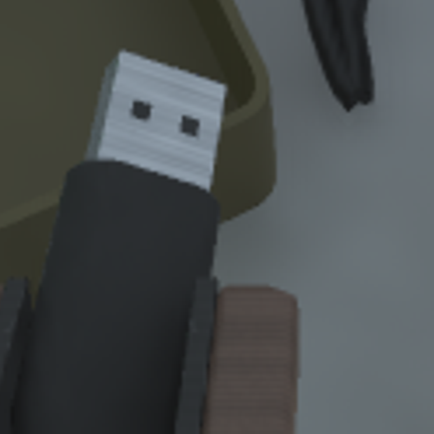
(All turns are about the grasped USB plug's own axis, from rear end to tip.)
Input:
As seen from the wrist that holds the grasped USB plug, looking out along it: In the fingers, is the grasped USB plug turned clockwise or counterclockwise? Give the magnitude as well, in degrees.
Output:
clockwise, 29 deg

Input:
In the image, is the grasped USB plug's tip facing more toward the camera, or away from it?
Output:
away

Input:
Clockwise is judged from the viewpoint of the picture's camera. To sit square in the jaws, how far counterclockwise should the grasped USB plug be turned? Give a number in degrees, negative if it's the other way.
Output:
+29
